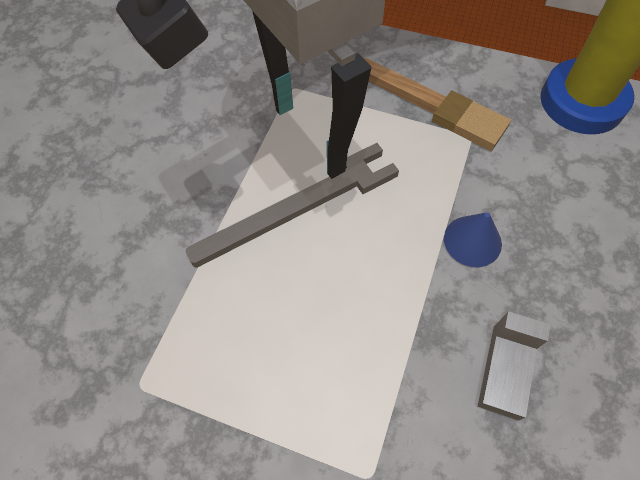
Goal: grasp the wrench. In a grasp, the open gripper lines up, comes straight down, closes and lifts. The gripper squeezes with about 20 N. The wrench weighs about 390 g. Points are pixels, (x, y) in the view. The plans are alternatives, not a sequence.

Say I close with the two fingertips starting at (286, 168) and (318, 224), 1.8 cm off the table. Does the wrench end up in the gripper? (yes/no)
no

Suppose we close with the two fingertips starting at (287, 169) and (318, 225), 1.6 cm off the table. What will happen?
The fingers miss it, and close on air.

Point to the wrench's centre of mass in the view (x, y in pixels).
(302, 202)

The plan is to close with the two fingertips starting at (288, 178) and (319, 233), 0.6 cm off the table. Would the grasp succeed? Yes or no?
Yes

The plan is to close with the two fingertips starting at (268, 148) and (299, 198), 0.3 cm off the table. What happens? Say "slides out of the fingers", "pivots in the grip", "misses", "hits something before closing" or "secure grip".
hits something before closing

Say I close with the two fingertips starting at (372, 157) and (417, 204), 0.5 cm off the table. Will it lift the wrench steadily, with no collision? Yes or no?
No
